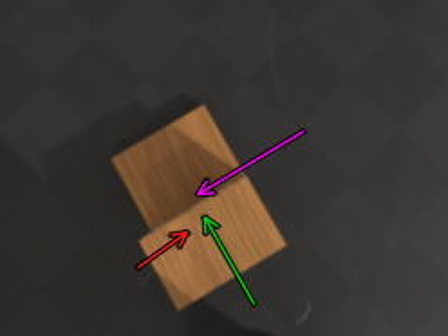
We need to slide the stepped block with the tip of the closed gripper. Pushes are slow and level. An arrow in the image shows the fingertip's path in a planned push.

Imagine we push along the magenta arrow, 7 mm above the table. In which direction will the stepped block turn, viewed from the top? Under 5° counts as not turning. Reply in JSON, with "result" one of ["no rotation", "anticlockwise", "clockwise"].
{"result": "anticlockwise"}
